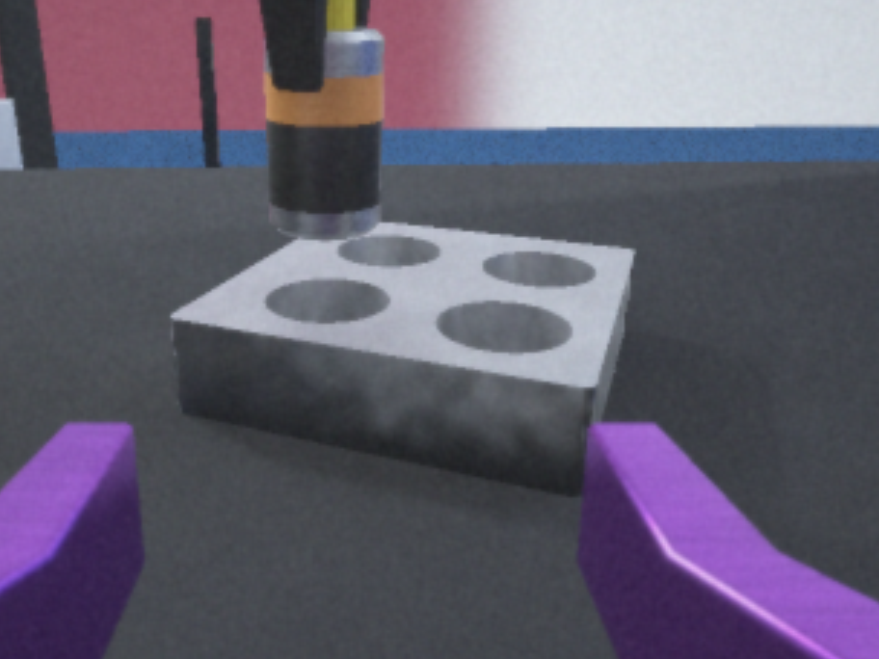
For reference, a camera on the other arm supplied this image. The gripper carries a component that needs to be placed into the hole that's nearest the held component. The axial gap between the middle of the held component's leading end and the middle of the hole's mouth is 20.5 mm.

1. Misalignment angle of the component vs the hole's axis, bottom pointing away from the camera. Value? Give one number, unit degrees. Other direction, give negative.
0
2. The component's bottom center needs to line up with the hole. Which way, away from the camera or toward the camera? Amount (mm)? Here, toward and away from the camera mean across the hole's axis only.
Away, 1.5 mm
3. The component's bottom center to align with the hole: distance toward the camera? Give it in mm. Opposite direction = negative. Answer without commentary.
-1.5
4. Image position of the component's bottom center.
[324, 226]
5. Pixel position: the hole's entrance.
[327, 299]
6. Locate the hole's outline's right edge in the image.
[390, 298]
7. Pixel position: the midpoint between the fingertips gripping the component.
[320, 84]
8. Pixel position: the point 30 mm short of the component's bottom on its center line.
[324, 108]
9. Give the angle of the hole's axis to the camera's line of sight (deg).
69 degrees
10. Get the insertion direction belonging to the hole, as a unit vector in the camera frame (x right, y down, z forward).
[0.00, 0.93, 0.37]
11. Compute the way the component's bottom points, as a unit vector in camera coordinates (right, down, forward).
[-0.01, 0.93, 0.37]
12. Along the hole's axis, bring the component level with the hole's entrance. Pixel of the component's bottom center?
[325, 301]
